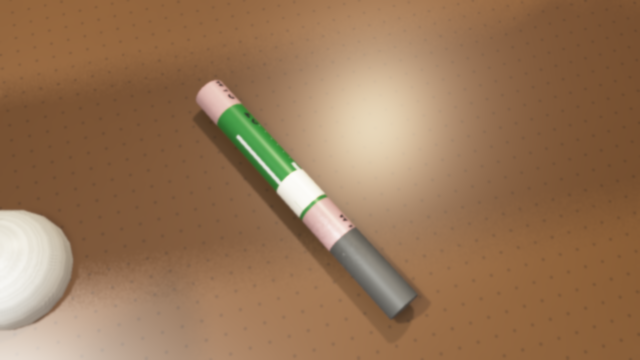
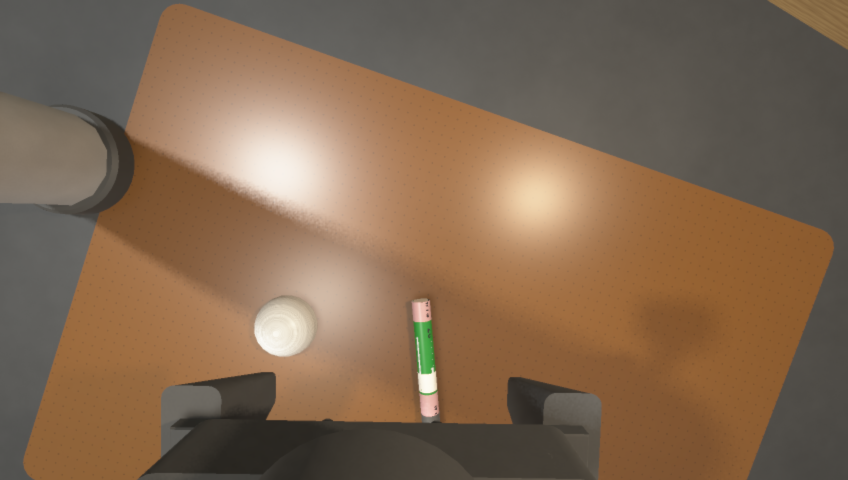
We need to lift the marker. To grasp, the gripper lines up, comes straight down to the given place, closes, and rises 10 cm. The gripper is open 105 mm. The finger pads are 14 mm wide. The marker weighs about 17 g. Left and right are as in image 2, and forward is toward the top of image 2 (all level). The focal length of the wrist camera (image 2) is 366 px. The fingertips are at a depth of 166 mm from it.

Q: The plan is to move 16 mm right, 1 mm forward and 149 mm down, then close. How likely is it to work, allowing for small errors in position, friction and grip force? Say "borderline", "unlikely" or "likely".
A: unlikely
